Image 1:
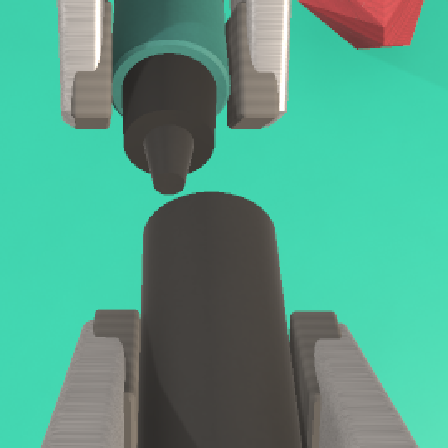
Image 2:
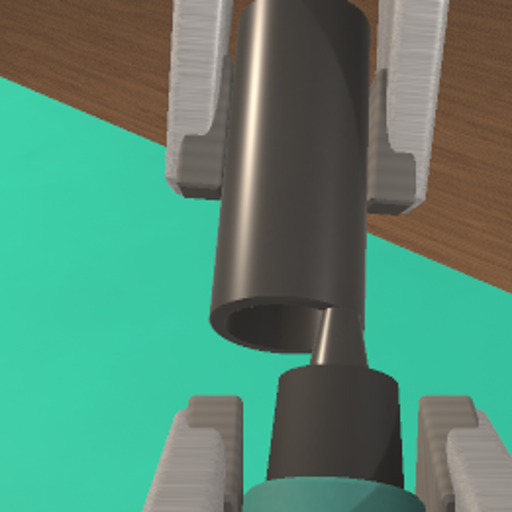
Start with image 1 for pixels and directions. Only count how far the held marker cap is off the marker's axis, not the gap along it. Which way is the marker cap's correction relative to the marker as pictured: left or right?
Left
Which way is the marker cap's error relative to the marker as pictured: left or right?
Right
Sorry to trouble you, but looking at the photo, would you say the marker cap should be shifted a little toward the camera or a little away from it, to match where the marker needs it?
toward
